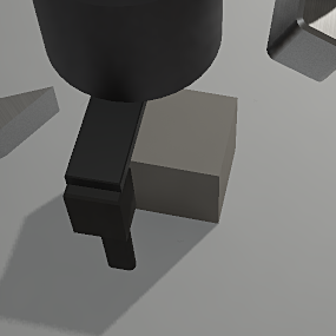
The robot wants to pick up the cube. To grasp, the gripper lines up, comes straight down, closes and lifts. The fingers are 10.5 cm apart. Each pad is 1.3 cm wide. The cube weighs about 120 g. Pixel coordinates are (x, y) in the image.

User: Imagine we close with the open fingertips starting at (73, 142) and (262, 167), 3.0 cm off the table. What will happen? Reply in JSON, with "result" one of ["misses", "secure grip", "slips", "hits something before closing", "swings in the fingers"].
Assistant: {"result": "secure grip"}
